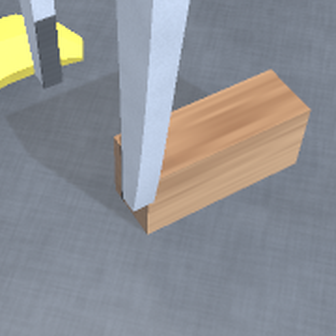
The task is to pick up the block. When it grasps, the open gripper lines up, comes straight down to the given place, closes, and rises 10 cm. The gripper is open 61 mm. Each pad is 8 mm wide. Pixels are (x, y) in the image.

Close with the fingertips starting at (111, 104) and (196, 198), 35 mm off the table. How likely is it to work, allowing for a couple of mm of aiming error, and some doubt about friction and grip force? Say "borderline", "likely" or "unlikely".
borderline
